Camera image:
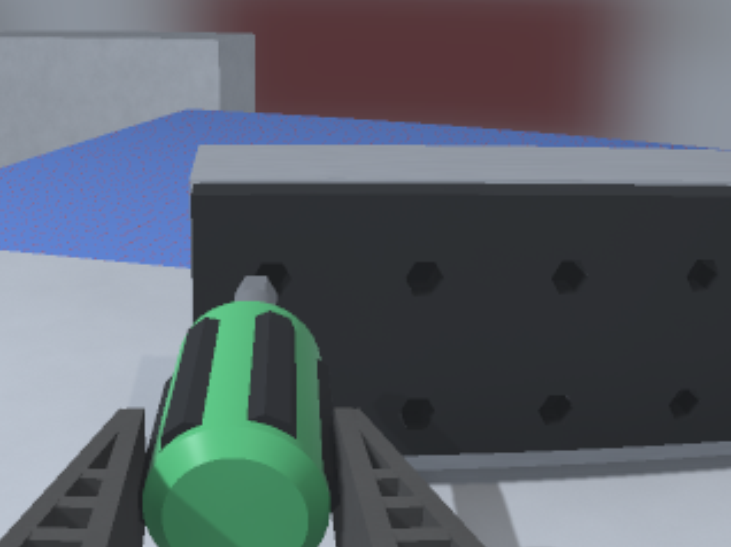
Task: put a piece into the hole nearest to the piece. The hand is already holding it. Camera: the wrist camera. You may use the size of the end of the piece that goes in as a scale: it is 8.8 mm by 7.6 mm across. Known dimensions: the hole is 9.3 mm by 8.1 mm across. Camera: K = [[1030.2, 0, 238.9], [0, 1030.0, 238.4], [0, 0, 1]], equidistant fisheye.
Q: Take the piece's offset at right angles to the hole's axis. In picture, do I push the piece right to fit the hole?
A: Yes
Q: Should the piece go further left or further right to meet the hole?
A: right
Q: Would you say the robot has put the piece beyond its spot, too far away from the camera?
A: No
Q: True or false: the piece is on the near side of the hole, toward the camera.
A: True
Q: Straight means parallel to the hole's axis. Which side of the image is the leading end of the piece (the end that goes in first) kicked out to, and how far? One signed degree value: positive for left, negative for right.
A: -2°
